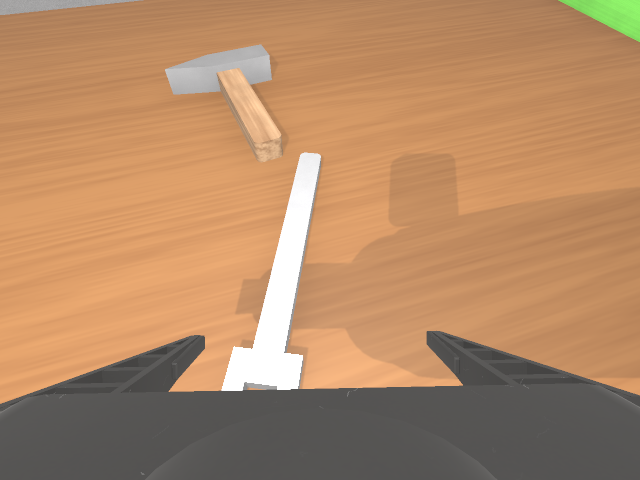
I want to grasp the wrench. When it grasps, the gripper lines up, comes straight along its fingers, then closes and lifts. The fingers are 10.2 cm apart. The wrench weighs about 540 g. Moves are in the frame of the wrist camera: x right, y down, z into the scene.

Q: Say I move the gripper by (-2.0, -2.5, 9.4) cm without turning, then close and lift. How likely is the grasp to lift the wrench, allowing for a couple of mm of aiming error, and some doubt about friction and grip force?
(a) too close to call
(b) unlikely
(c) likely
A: b
